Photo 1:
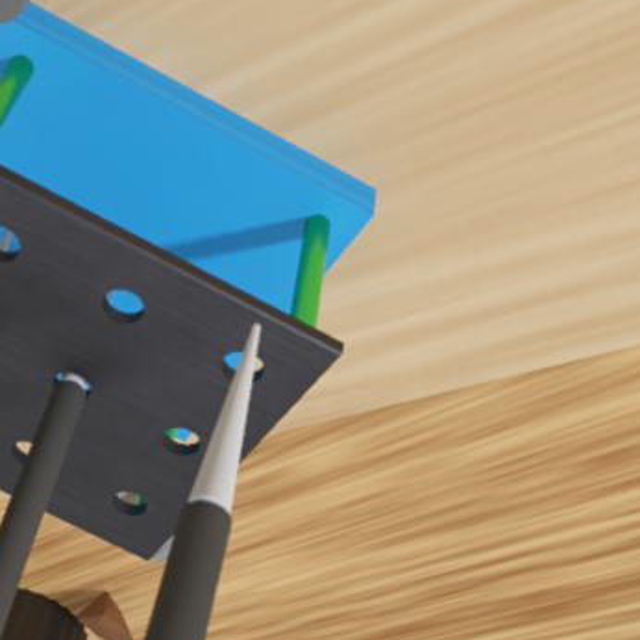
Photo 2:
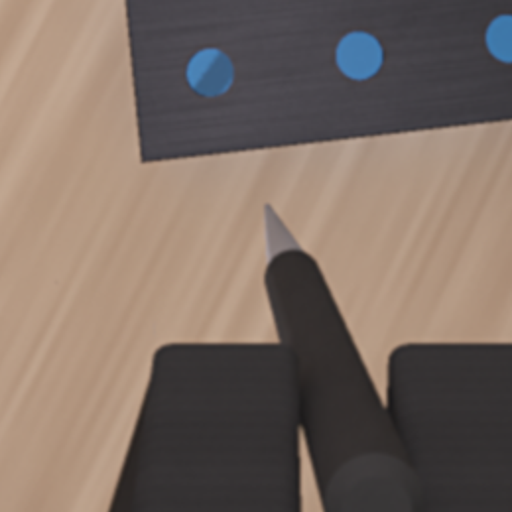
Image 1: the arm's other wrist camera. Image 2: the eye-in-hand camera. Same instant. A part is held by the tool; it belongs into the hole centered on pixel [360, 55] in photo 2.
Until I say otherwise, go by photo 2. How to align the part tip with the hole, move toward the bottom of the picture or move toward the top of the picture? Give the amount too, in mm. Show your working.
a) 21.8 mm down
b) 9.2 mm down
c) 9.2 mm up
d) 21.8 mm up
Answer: Tip at (267, 207), hole at (360, 55)
Gap along the axis ≈ 13.1 mm
Pushed straight in, it lands at (267, 197)
Its miss has a component of 141.6 px toward the bottom of the picture
Scale that way ≈ 6.5 px/mm
Offset = 141.6 / 6.5 = 21.8 mm
So: d
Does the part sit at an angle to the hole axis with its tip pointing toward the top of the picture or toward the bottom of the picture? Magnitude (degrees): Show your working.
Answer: Tip at (267, 207)
50 mm back along its center line: (300, 299)
If it were straight, that would be at (263, 264)
The difference has a component of 34.8 px toward the bottom of the picture
At about 10.05 px/mm, that's 34.8 / 10.05 = 3.5 mm
Its rear end leans asin(3.5 / 50) = 4° that way, so its tip points toward the top of the picture
So: 4° up
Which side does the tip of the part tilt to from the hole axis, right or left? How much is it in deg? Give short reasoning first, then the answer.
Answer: Tip at (267, 207)
50 mm back along its center line: (300, 299)
If it were straight, that would be at (263, 264)
The difference has a component of 36.5 px right
At about 9.76 px/mm, that's 36.5 / 9.76 = 3.7 mm
Its rear end leans asin(3.7 / 50) = 4° that way, so its tip points left
So: 4° left
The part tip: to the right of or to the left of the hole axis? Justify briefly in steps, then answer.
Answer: Tip at (267, 207), hole at (360, 55)
Gap along the axis ≈ 13.1 mm
Pushed straight in, it lands at (267, 197)
Its miss has a component of 93.0 px left
Scale that way ≈ 6.41 px/mm
Offset = 93.0 / 6.41 = 14.5 mm
So: Left
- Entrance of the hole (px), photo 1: (122, 307)
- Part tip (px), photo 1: (256, 326)
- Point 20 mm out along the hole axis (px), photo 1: (95, 386)
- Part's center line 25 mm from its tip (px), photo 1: (228, 431)
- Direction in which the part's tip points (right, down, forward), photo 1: [0.28, -0.61, 0.74]
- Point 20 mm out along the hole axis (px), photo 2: (370, 54)
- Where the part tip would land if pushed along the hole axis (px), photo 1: (267, 274)
